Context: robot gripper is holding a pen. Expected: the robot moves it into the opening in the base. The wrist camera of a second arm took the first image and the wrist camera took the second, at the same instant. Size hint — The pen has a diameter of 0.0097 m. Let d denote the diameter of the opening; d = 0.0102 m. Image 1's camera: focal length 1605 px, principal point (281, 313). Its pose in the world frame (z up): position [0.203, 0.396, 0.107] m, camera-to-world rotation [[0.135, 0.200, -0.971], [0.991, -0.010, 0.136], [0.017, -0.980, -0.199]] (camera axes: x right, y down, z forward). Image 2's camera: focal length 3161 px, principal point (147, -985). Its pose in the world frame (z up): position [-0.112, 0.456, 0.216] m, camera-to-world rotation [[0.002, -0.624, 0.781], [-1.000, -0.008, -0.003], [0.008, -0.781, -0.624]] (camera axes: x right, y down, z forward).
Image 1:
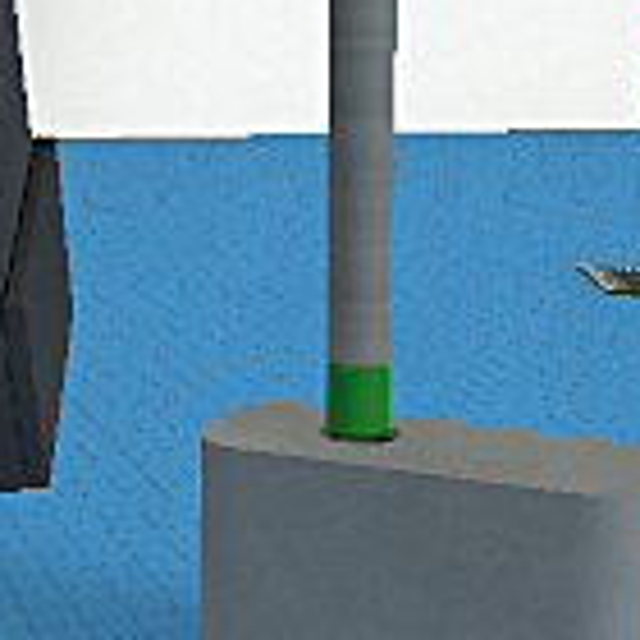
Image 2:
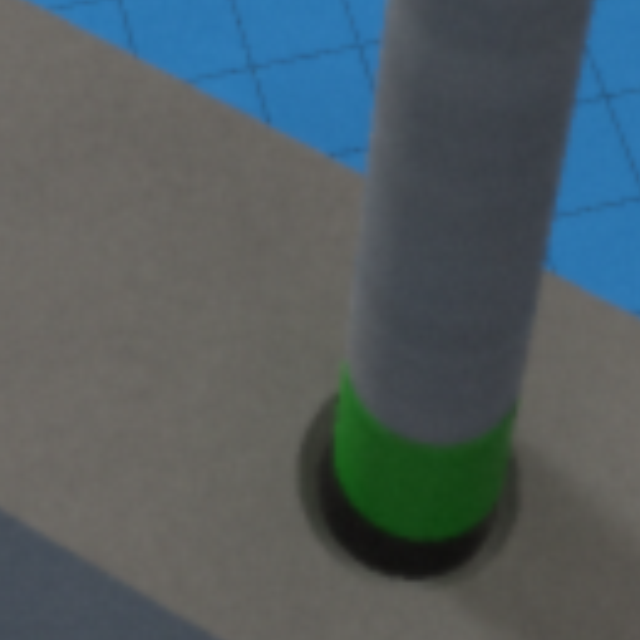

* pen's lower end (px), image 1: (357, 432)
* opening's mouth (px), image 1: (360, 432)
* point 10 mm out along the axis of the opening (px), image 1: (362, 367)
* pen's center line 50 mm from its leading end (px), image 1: (362, 93)
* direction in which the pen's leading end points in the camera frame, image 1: [0.00, 0.98, 0.20]
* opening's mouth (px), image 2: (408, 478)
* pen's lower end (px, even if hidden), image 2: (418, 462)
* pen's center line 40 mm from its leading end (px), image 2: (481, 50)
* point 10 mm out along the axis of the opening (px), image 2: (419, 387)
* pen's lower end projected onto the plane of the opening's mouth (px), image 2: (418, 464)
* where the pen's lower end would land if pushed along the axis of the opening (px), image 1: (357, 434)

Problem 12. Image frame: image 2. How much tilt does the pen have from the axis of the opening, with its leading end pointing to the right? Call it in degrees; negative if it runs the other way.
-0.8

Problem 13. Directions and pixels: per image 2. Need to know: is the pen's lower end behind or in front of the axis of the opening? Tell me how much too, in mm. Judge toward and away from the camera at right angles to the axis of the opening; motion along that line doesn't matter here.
behind, 0.9 mm

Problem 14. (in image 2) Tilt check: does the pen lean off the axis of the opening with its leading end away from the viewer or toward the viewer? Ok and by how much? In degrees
toward, 0.2°
